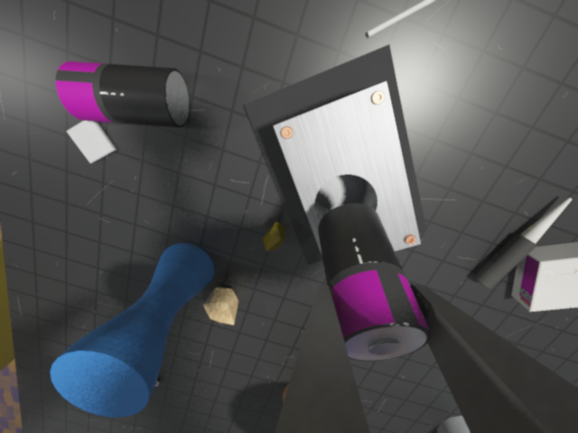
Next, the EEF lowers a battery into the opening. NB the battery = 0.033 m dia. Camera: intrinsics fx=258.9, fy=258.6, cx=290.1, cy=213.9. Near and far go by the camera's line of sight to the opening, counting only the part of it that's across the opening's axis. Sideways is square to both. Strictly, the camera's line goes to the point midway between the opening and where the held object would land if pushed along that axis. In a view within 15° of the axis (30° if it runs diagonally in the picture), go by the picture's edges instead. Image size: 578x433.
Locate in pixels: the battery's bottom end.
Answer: [348, 226]
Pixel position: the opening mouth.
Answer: [345, 204]
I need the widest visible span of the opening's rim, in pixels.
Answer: 64
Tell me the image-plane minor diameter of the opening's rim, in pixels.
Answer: 58
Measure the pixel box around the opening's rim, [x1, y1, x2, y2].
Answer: [314, 174, 377, 233]
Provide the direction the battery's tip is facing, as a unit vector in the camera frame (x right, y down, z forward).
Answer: [-0.04, -0.67, 0.74]
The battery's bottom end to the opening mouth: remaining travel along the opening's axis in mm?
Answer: 13.4 mm
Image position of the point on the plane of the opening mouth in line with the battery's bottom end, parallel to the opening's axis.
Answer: [344, 216]
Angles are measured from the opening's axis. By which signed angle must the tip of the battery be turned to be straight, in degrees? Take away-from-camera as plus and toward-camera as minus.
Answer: +20.1°
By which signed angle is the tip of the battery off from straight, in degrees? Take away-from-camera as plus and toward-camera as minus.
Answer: -20.1°
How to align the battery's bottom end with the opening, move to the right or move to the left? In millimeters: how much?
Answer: 3.2 mm right
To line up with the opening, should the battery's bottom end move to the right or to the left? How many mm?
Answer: 3.2 mm right
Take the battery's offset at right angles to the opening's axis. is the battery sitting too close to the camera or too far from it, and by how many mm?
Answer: too far from the camera, 6.7 mm
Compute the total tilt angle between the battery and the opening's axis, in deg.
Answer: 20.4
